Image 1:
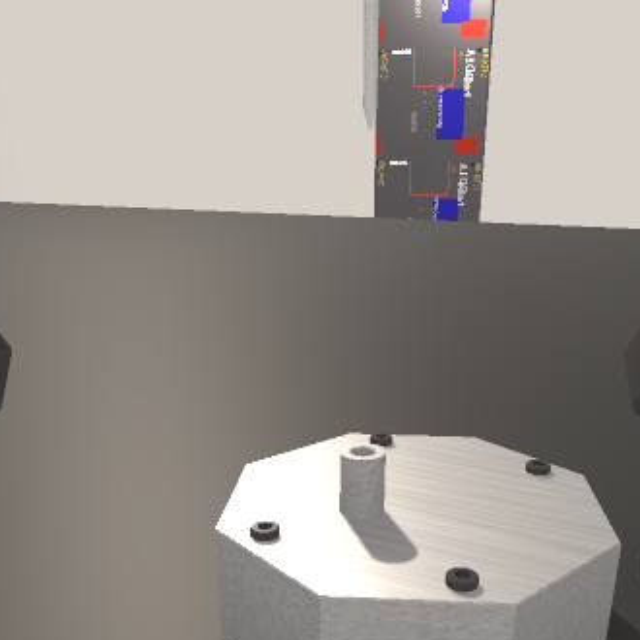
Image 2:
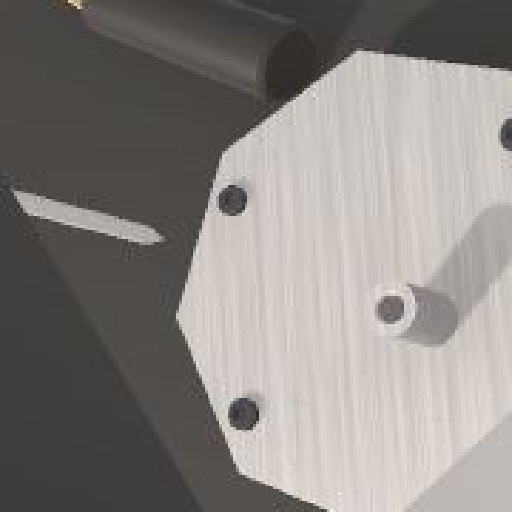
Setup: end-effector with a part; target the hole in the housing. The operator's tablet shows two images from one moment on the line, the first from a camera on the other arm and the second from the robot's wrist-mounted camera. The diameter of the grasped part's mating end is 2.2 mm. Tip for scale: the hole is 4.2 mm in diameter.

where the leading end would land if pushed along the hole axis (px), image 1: [364, 453]
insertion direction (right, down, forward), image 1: [-0.01, 0.92, 0.39]
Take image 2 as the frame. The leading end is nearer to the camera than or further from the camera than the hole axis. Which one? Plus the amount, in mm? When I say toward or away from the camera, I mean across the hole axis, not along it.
nearer, 0.5 mm
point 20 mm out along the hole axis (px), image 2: [312, 287]
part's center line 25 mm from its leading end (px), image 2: [21, 201]
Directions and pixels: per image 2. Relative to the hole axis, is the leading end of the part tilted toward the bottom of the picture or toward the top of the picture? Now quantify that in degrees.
0 degrees
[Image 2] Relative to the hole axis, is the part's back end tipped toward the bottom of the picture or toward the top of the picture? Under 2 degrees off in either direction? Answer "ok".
ok
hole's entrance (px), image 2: [390, 308]
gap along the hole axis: 53.8 mm
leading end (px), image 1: [369, 130]
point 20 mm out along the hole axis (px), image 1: [364, 343]
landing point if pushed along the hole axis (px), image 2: [394, 302]
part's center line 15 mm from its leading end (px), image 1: [371, 18]
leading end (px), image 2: [162, 239]
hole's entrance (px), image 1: [362, 451]
